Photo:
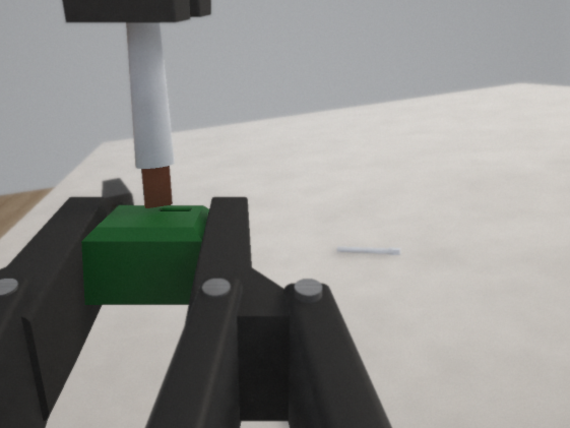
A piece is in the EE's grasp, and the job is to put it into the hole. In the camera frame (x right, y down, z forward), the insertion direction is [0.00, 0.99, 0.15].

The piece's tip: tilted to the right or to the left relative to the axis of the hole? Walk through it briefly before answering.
Tip at (158, 205)
30 mm back along its center line: (147, 76)
If it were straight, that would be at (154, 74)
The difference has a component of 6.4 px to the left
At about 4.69 px/mm, that's 6.4 / 4.69 = 1.4 mm
Its rear end leans asin(1.4 / 30) = 3° that way, so its tip points to the right
=> right

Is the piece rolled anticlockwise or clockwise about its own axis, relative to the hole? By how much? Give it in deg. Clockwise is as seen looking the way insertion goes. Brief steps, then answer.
Across its tip, its midline runs from (144, 207) to (172, 203)
Matched to the hole, that would run from (145, 205) to (172, 205)
So it's rolled about 19° anticlockwise
=> anticlockwise, 19°

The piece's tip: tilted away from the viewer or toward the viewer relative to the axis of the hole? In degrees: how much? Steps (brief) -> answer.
If it were straight, the piece would be seen about 75° from end-on
It's seen about 67° from end-on
Its rear end leans 75 - 67 = 8° toward the viewer, so its tip points away from the viewer
=> away, 8°

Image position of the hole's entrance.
(175, 209)

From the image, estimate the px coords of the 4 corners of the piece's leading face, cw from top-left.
(144, 206), (171, 202), (172, 204), (145, 208)

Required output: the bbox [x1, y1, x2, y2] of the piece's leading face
[144, 202, 172, 208]

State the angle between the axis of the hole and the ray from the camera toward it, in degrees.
75°

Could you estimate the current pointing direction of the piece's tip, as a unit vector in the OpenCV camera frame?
[0.02, 0.96, 0.29]

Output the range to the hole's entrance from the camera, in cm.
12.8 cm

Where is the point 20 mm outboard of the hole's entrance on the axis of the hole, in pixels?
(172, 123)

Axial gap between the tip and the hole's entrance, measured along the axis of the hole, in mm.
1.0 mm

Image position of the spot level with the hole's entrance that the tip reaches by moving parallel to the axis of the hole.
(158, 209)
